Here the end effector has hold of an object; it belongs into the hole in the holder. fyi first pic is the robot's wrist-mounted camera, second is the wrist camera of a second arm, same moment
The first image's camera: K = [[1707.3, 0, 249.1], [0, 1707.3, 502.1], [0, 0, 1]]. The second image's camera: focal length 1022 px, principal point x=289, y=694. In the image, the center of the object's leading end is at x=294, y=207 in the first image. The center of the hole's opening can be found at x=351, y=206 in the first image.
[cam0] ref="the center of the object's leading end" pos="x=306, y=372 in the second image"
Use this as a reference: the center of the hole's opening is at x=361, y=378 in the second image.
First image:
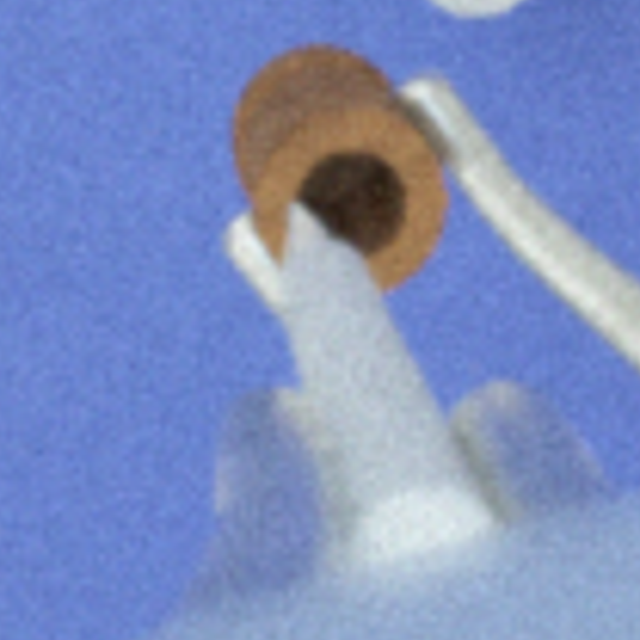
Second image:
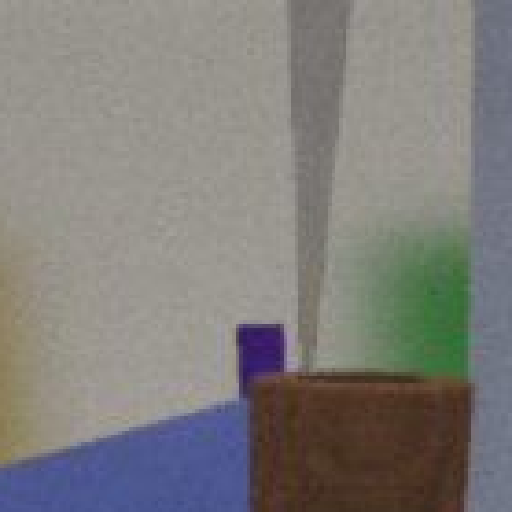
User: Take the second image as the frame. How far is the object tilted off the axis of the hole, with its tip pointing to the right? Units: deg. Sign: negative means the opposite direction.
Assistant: -1
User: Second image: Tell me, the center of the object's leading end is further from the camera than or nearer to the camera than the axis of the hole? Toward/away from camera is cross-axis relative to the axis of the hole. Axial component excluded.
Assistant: further
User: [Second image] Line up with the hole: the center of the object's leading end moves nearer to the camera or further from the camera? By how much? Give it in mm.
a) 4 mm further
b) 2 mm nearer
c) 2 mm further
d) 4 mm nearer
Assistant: d
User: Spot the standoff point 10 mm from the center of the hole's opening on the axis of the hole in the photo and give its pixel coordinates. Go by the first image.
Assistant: x=359, y=223
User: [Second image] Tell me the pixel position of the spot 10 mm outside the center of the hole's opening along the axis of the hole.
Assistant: x=365, y=271
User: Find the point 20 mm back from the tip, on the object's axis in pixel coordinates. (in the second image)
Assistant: x=314, y=158
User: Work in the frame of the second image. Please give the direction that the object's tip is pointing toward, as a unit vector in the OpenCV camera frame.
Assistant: [-0.03, 0.93, 0.37]
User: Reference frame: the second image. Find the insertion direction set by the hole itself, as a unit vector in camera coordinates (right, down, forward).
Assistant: [-0.01, 0.93, 0.37]
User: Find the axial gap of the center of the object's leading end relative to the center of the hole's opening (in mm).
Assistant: 0 mm
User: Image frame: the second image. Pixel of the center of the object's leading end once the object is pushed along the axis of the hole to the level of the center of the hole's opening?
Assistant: x=306, y=374
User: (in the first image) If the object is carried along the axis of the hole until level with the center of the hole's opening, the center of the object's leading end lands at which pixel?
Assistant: x=294, y=207
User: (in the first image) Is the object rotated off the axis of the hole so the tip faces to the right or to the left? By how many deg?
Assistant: left, 1°
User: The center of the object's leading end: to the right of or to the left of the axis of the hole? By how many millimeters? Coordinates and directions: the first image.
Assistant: left, 7 mm
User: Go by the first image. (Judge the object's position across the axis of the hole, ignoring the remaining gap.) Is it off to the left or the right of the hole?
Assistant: left
